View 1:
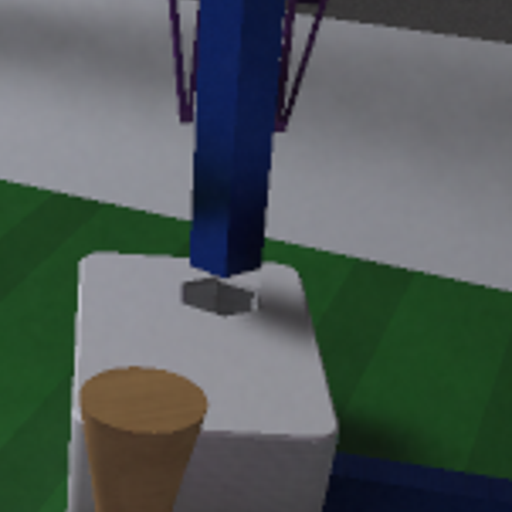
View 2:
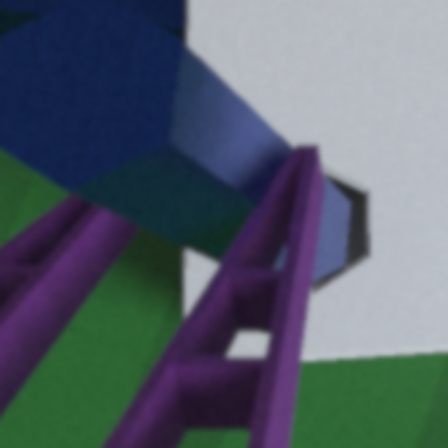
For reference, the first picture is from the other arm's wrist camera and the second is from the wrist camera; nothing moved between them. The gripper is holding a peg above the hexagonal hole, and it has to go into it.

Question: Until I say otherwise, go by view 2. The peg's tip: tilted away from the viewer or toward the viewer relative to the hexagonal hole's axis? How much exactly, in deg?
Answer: 3 deg away

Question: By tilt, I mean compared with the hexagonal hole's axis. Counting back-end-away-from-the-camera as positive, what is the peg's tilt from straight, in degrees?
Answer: -3 degrees

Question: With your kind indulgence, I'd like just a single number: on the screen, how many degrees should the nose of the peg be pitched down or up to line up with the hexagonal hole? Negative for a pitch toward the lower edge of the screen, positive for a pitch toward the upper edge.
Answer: +7°

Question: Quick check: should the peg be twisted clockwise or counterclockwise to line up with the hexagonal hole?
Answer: counterclockwise

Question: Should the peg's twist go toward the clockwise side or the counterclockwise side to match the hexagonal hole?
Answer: counterclockwise

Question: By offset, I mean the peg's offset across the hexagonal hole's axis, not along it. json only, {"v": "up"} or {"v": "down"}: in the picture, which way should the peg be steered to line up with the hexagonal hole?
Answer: {"v": "up"}

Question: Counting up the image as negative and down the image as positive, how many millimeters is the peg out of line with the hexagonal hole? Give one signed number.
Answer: +1.6 mm
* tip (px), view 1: (225,256)
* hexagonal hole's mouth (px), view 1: (221,295)
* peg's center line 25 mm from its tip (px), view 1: (232,159)
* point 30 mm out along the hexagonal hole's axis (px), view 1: (237,177)
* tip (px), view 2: (292,232)
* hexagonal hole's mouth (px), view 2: (311,226)
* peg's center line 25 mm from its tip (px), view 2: (249,202)
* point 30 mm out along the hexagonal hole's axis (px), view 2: (248,211)
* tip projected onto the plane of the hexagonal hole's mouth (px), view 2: (310,236)
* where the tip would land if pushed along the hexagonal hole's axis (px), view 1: (221,292)
